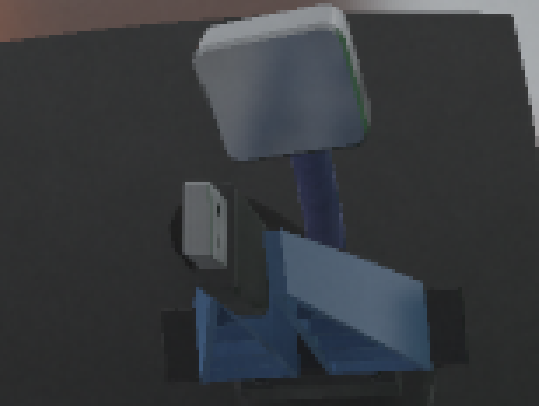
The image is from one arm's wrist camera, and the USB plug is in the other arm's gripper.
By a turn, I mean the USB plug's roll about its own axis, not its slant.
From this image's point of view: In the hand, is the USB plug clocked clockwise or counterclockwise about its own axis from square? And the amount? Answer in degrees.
7° clockwise
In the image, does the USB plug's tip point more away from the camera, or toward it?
Toward
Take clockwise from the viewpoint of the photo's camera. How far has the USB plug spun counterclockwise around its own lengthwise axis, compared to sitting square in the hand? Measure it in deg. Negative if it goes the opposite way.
-7
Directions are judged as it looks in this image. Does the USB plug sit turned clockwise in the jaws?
Yes
